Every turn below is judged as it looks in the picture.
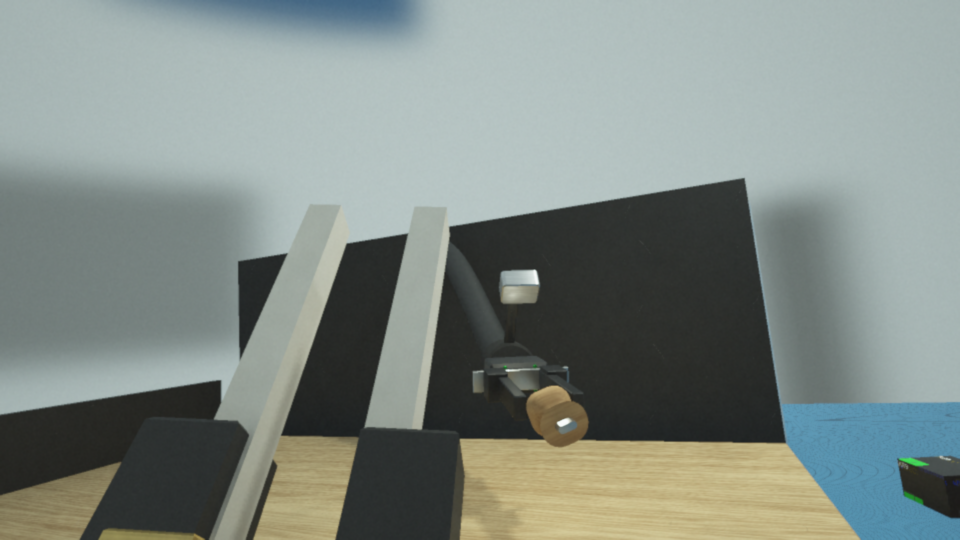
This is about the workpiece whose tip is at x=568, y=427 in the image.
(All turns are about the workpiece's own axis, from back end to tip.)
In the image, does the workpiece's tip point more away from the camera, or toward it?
toward
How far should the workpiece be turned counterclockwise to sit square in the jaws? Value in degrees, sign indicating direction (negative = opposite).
-20
